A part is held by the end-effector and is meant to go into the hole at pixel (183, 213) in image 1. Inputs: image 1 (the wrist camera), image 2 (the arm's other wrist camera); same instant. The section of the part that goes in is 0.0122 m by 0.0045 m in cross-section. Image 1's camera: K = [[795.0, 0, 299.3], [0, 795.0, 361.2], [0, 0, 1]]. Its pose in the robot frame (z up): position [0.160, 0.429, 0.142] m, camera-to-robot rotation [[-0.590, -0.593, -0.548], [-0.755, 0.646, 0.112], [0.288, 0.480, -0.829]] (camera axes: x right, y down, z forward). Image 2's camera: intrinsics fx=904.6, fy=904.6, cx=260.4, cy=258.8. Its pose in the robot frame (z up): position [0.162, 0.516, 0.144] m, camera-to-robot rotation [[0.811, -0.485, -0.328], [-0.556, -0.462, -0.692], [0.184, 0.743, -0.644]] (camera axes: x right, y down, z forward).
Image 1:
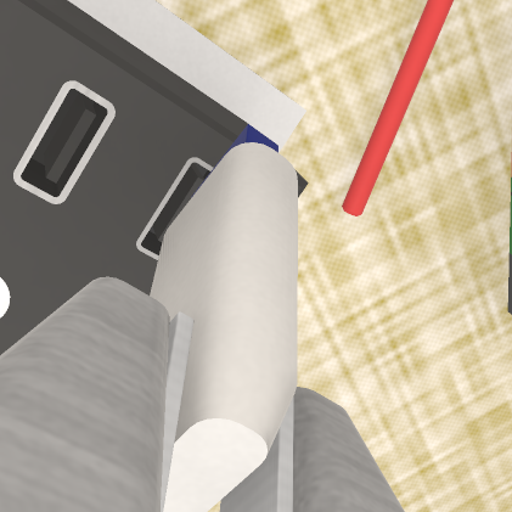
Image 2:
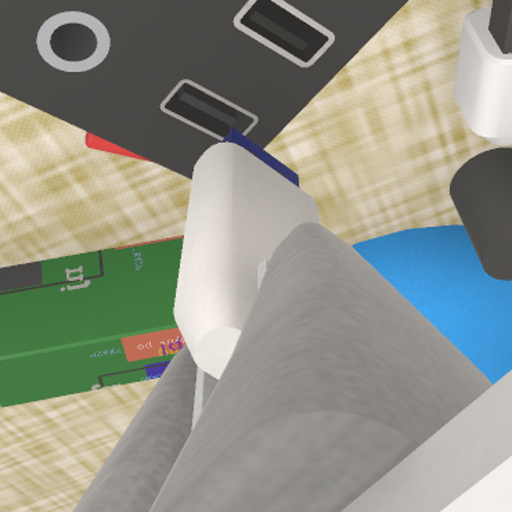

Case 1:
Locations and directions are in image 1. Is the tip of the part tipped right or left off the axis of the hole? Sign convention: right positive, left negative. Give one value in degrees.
16
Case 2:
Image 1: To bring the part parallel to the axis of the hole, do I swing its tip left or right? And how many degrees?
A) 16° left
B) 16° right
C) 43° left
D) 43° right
A
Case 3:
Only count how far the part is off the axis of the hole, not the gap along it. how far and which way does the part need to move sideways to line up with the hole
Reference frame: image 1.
5.9 mm left
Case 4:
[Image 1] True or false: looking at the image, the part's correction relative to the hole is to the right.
False
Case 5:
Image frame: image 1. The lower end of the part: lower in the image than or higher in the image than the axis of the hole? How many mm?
6.3 mm higher
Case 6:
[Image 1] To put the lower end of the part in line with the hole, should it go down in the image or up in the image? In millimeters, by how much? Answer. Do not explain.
6.3 mm down
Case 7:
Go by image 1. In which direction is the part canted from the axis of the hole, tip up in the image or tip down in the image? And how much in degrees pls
11° up
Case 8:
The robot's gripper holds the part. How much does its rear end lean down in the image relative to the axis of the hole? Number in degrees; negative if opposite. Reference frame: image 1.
11
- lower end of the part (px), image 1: (234, 171)
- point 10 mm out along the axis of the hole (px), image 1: (197, 241)
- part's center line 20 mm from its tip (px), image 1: (222, 265)
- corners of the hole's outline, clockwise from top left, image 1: (193, 160), (227, 181), (173, 263), (139, 245)
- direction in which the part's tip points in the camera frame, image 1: [0.00, -0.66, 0.75]
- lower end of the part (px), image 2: (256, 162)
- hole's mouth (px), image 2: (210, 113)
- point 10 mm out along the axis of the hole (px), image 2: (220, 160)
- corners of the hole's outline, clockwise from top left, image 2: (184, 81), (255, 119), (233, 142), (162, 107)
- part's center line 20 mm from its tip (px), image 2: (256, 231)
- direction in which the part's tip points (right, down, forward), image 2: [0.00, -0.53, 0.85]
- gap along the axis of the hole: 4.6 mm
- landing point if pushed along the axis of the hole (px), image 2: (251, 141)
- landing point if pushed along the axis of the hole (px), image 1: (226, 160)
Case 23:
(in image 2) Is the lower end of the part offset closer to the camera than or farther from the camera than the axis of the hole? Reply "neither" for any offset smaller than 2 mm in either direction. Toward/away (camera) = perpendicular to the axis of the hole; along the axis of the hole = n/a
farther
